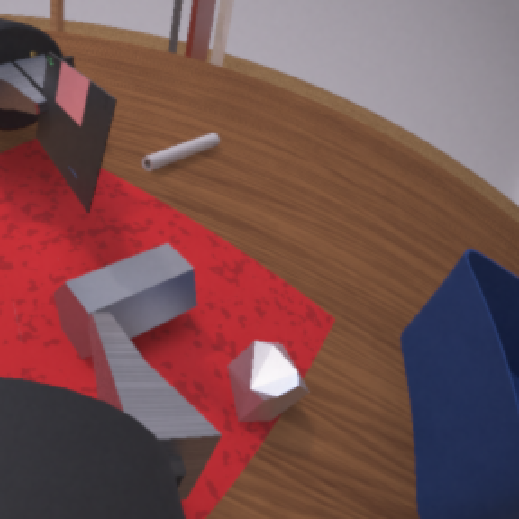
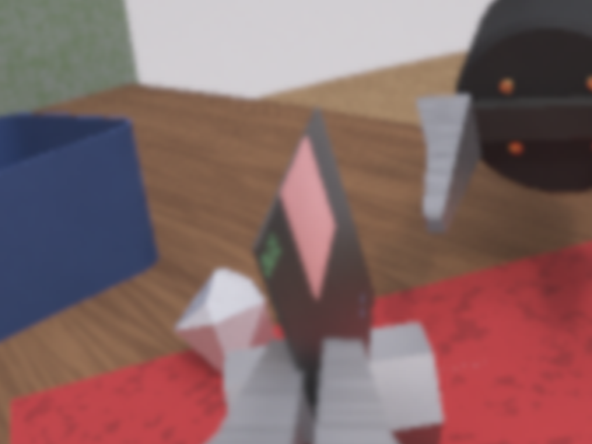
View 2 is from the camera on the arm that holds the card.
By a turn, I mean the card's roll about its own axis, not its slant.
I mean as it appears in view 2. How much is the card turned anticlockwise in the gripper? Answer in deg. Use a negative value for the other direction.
17
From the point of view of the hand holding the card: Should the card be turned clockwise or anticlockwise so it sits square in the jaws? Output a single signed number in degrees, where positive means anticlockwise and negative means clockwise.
-17
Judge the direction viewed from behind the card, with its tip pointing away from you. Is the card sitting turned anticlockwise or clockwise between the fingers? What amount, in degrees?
17° anticlockwise
